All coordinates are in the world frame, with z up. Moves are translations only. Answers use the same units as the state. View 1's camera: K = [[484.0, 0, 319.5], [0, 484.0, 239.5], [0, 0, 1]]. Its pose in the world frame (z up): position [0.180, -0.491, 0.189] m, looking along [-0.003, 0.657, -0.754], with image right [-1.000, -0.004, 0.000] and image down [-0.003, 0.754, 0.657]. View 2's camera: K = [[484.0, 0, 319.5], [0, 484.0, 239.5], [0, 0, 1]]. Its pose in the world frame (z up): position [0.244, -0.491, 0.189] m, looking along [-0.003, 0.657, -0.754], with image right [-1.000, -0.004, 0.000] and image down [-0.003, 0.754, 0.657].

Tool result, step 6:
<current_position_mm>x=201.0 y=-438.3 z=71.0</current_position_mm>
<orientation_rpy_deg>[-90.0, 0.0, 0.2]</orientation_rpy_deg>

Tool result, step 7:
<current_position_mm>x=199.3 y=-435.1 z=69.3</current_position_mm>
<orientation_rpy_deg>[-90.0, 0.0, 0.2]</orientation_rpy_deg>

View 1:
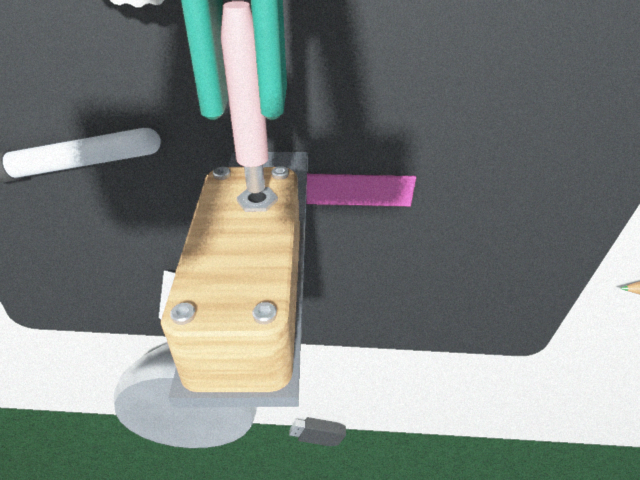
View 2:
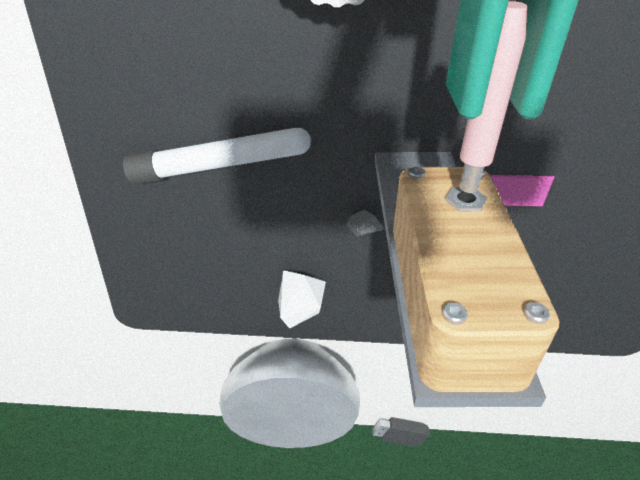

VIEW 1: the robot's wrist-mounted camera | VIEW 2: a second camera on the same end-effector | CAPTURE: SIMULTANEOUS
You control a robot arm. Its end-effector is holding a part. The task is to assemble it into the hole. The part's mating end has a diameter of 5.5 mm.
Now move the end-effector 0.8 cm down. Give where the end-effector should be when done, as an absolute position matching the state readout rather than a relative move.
x=199.3 y=-435.1 z=61.3
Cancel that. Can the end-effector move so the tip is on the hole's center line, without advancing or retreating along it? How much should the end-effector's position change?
x=0.0 y=0.0 z=-0.1
